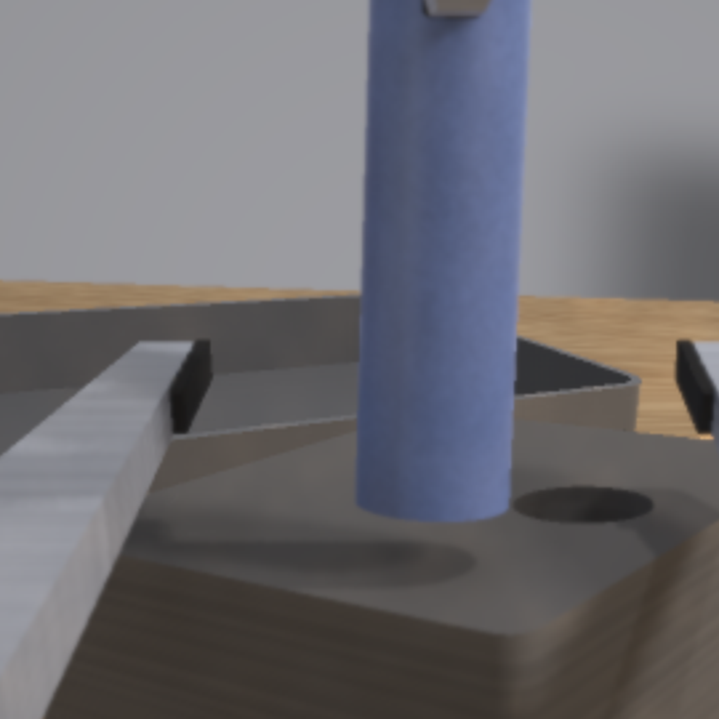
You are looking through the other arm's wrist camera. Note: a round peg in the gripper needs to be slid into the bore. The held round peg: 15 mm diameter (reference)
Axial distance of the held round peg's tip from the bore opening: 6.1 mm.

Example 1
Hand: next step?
Swing the round peg's tail end 4° left, pivoting on its tip. Move the round peg 15.8 mm right and 21.1 mm away from the camera. Then guide it straight in.
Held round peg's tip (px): [431, 502]
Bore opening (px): [583, 504]
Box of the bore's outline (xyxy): [512, 486, 654, 523]
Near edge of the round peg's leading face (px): [427, 521]
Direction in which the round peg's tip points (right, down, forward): [-0.04, 0.99, 0.15]
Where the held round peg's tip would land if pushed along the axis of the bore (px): [433, 562]
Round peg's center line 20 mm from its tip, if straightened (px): [425, 298]
